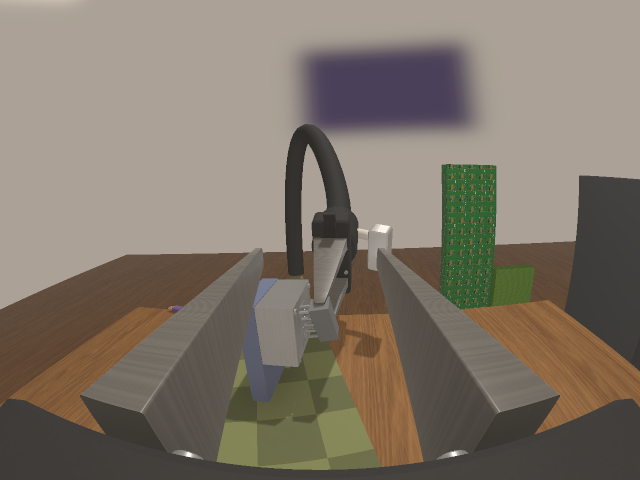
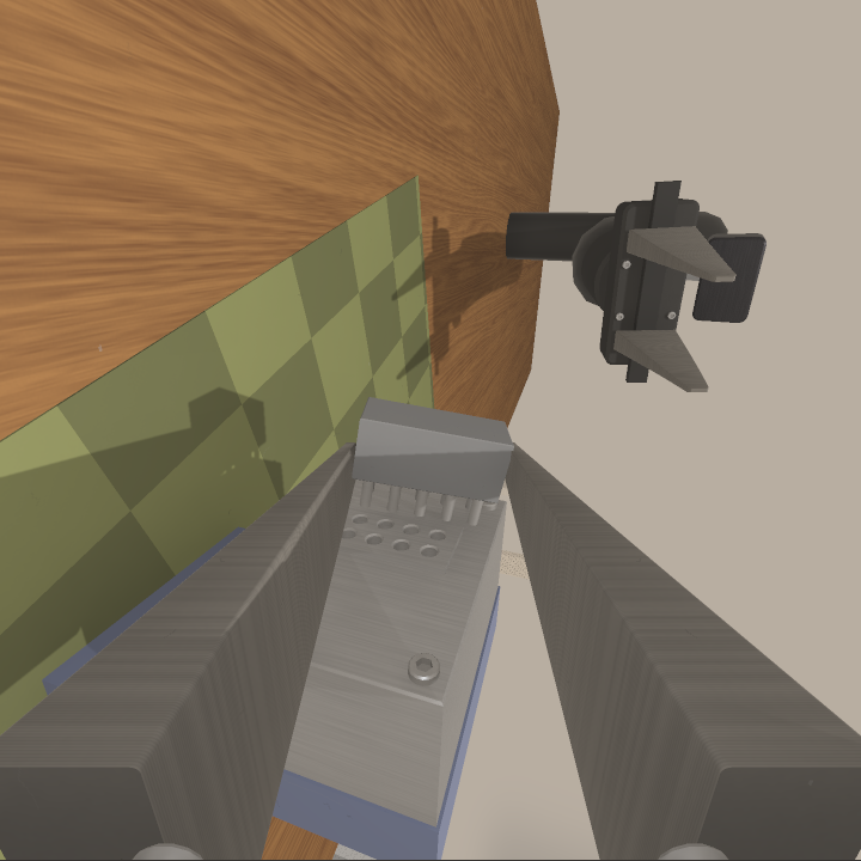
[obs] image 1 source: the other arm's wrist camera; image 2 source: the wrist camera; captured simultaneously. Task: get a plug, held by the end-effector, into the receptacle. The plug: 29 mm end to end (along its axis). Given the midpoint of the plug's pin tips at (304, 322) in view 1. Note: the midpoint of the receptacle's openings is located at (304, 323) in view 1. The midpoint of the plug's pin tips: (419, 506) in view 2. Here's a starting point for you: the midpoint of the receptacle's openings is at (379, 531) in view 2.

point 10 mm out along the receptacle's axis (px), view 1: (314, 323)
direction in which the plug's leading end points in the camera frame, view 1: [-0.97, 0.18, 0.19]
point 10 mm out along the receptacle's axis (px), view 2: (379, 500)
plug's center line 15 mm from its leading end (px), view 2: (428, 462)
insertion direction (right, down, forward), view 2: [-0.03, 0.93, 0.36]
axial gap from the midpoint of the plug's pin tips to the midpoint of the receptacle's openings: 0.0031 m
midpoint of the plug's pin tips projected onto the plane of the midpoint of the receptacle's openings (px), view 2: (419, 515)
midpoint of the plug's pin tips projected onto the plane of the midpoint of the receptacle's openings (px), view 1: (301, 322)

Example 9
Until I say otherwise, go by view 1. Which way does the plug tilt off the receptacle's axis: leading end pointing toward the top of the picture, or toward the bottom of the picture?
down

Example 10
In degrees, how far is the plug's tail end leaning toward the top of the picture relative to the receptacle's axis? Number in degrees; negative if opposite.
8

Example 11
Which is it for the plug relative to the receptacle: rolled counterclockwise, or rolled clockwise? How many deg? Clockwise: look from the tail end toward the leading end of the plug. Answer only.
17° counterclockwise

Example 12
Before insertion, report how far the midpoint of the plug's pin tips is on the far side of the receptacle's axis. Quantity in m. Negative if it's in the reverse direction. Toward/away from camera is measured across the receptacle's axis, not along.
-0.0143

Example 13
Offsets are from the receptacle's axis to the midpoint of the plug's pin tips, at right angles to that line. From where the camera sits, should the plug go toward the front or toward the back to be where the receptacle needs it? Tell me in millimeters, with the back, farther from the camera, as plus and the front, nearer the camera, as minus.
+14.3 mm

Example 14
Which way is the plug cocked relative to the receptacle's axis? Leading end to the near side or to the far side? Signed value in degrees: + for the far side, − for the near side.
5

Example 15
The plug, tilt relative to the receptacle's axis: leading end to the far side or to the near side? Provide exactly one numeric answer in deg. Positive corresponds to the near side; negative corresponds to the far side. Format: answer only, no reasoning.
-5

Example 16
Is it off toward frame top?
Yes

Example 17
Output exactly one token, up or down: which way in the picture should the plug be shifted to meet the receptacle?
down
